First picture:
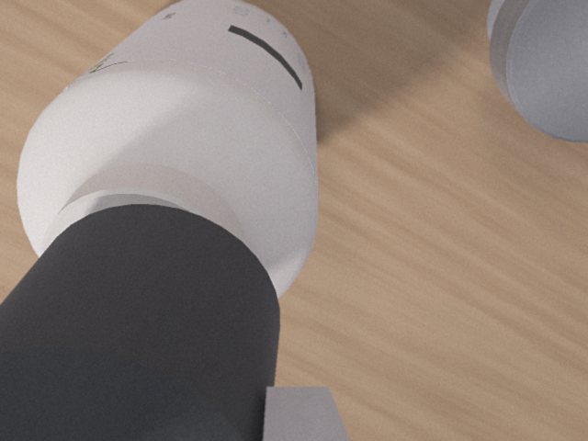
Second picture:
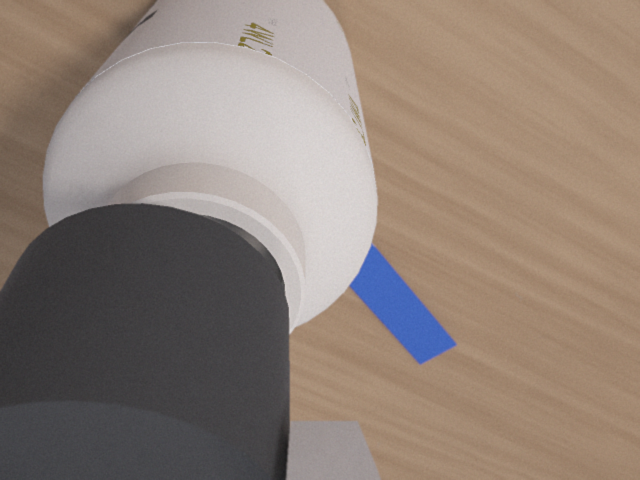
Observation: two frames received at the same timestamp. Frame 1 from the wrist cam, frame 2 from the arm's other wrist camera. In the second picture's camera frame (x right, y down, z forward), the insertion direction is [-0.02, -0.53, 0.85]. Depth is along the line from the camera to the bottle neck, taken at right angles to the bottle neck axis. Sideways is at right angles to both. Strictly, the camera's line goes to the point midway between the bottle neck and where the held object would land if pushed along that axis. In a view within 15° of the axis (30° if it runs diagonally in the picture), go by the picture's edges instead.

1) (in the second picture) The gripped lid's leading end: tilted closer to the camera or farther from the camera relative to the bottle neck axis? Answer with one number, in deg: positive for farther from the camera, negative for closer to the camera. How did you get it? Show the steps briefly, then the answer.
If it were straight, the gripped lid would be seen about 41° from end-on
It's seen about 42° from end-on
Its rear end leans 42 - 41 = 1° farther from the camera, so its leading end points closer to the camera
Answer: -1
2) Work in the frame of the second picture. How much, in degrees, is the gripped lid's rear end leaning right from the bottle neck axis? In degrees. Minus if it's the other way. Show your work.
Leading end at (152, 319)
20 mm back along its center line: (123, 436)
If it were straight, that would be at (117, 432)
The difference has a component of 6.2 px right
At about 9.11 px/mm, that's 6.2 / 9.11 = 0.7 mm
Its rear end leans asin(0.7 / 20) = 2° that way, so its leading end points left
Answer: 2
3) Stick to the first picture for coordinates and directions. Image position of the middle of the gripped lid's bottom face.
(158, 314)
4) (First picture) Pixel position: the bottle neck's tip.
(140, 280)
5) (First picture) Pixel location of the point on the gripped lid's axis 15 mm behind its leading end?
(130, 381)
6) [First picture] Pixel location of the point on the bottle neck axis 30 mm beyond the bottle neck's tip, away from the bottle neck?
(79, 423)
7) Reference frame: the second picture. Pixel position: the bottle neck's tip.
(193, 292)
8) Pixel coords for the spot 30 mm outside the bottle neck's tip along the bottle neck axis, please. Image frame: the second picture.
(154, 457)
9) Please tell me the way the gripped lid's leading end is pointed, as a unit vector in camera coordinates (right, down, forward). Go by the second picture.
[-0.04, -0.56, 0.82]
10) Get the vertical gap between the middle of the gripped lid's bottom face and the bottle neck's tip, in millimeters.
7.3
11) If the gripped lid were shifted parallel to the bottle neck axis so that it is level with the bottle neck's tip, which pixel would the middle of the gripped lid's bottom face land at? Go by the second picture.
(162, 287)
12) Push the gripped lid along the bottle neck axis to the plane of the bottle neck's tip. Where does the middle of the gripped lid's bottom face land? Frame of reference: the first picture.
(167, 286)
